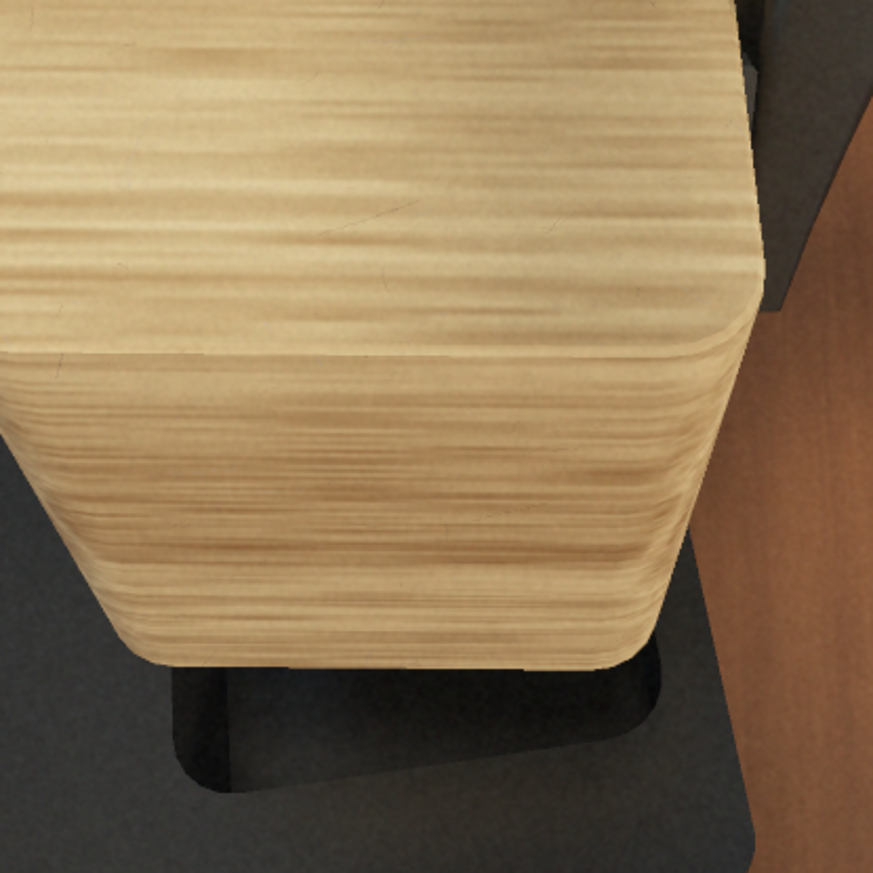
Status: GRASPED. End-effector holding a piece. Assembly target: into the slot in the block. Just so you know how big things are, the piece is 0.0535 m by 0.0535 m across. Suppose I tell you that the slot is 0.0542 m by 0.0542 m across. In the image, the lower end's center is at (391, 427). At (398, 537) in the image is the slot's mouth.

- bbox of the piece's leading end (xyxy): [103, 221, 661, 672]
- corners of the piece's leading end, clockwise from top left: (165, 221), (633, 225), (661, 672), (103, 667)
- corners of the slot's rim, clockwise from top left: (165, 375), (591, 309), (673, 730), (173, 802)
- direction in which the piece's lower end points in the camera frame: [0.00, 0.48, 0.88]
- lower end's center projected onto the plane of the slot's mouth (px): (415, 507)
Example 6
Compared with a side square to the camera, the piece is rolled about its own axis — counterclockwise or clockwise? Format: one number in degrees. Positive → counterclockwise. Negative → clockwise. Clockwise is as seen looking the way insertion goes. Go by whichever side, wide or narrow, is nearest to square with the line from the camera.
-6
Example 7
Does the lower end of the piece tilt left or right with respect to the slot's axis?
left
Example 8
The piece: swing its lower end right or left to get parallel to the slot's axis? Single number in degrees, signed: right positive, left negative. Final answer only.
+6
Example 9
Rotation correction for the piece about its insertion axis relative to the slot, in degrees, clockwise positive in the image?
-7
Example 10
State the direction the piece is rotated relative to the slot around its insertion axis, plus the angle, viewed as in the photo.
clockwise, 7°
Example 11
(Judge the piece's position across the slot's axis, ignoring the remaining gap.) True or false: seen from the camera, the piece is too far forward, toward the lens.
False
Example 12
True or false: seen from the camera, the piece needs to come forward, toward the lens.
True
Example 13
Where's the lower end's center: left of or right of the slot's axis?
right
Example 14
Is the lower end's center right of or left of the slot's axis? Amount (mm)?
right, 3 mm
